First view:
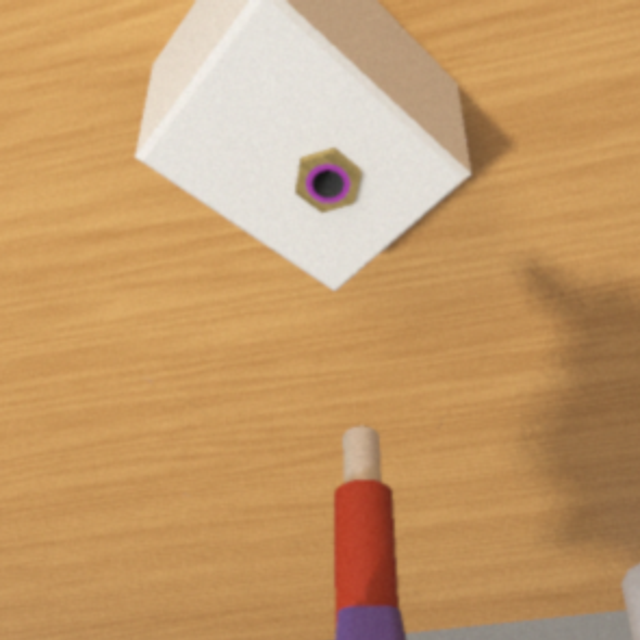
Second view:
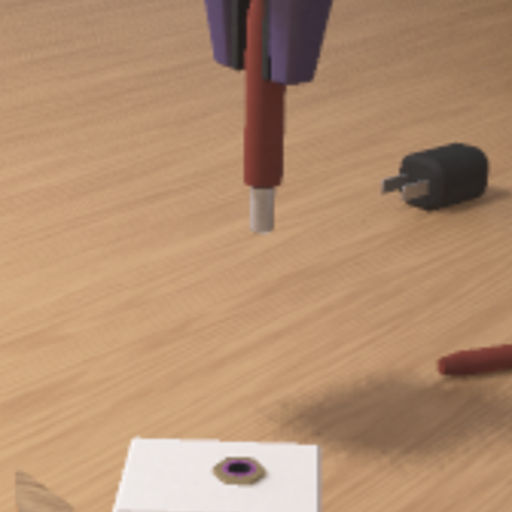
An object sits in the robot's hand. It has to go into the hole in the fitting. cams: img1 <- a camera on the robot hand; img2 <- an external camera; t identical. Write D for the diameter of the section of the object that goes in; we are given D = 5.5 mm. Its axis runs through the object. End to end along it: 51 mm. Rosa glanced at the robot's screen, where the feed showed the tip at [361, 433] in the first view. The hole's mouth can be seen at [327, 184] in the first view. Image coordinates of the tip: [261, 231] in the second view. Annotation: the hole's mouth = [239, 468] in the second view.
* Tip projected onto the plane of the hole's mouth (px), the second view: [255, 463]

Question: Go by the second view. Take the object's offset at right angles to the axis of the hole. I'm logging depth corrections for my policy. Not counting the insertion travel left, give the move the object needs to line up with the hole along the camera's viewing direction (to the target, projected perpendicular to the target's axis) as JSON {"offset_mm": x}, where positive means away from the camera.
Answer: {"offset_mm": -2.8}
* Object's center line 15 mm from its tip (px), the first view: [364, 519]
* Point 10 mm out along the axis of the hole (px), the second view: [240, 431]
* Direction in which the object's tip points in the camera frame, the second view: [-0.01, 0.84, 0.55]
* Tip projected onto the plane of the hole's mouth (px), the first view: [352, 185]

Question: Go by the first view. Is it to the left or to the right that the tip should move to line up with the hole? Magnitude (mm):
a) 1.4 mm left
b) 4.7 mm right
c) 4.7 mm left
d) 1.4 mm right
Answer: c

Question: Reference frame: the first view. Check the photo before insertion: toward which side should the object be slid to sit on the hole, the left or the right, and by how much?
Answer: The left, 4.7 mm

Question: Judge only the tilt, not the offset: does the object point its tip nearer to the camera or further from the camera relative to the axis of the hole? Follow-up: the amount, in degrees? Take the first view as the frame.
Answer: 0°
